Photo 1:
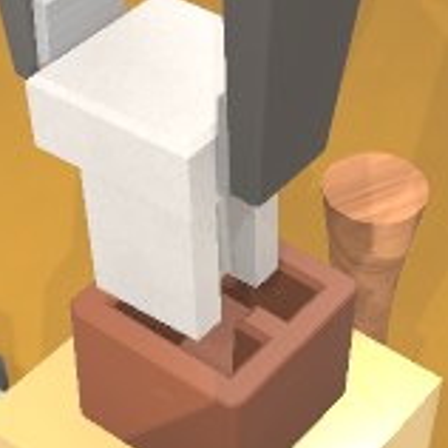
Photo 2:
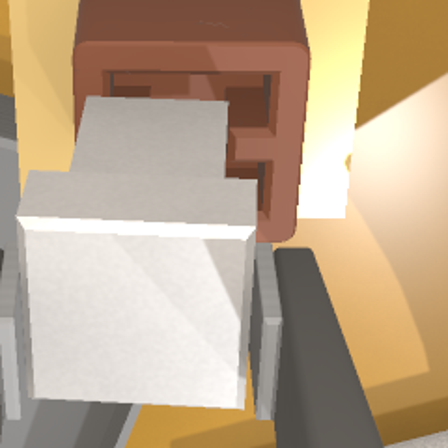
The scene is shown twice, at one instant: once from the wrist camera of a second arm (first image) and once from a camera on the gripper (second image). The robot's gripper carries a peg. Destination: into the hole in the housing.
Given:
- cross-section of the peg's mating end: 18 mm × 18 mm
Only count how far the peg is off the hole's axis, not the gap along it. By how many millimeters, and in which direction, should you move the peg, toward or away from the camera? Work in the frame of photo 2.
1 mm toward the camera
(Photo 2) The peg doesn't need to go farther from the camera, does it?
No, it doesn't.
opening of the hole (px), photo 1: (216, 293)
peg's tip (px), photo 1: (188, 280)
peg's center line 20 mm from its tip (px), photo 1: (180, 166)
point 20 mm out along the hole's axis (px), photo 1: (217, 184)
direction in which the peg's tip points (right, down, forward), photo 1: [-0.02, 0.69, 0.72]
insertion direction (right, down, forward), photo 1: [-0.07, 0.66, 0.74]
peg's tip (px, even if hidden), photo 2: (157, 157)
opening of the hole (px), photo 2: (189, 148)
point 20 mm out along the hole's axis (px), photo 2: (191, 233)
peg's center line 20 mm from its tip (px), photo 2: (145, 242)
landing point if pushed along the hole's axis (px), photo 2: (157, 155)
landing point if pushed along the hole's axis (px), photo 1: (188, 284)
